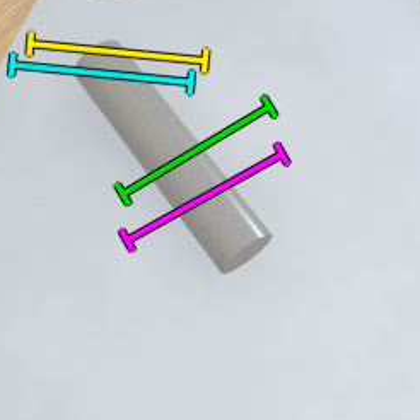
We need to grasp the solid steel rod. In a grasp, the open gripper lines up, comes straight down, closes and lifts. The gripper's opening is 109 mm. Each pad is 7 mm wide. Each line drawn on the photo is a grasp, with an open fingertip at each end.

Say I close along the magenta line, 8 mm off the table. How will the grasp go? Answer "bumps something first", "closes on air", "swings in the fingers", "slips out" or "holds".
swings in the fingers
